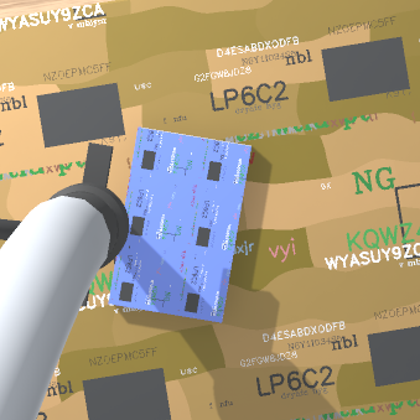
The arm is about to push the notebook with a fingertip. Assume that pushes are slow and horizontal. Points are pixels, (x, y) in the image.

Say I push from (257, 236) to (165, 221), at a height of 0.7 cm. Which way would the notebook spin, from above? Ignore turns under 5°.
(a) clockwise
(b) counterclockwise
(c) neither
c
